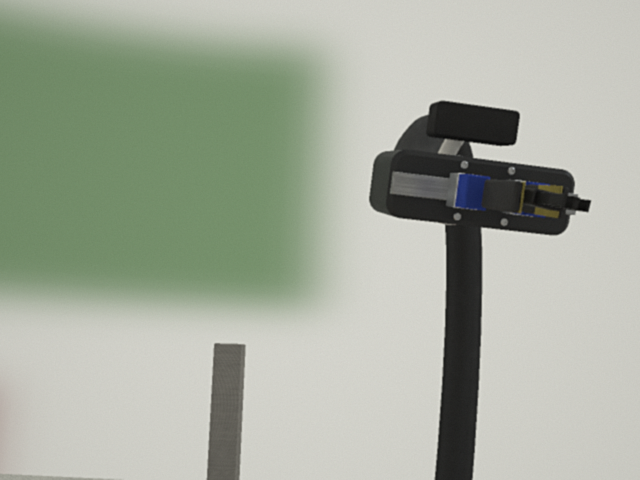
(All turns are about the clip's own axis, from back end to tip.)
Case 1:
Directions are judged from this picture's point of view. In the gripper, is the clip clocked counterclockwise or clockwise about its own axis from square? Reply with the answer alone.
Clockwise
